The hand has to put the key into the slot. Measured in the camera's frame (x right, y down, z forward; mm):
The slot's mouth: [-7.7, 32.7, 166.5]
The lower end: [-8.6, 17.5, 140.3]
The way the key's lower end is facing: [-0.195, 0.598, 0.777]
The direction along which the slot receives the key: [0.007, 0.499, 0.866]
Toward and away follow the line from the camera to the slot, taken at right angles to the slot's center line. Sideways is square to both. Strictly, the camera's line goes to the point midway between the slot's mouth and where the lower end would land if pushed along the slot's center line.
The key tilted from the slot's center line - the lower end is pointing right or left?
left

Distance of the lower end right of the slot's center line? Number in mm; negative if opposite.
-1

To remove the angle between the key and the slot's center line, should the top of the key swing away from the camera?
no

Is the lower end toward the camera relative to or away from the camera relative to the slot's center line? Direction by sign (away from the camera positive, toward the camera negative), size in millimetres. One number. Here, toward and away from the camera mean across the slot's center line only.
0
